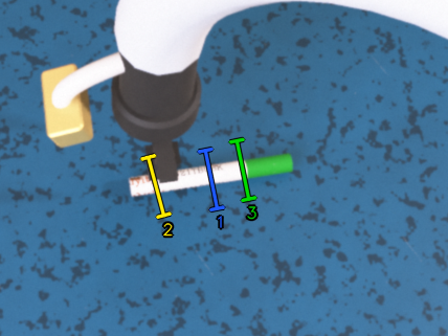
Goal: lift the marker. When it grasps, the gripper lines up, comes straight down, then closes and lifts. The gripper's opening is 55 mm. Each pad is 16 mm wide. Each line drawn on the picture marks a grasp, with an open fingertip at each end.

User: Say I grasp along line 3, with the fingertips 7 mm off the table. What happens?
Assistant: It's held firmly, and lifts cleanly.
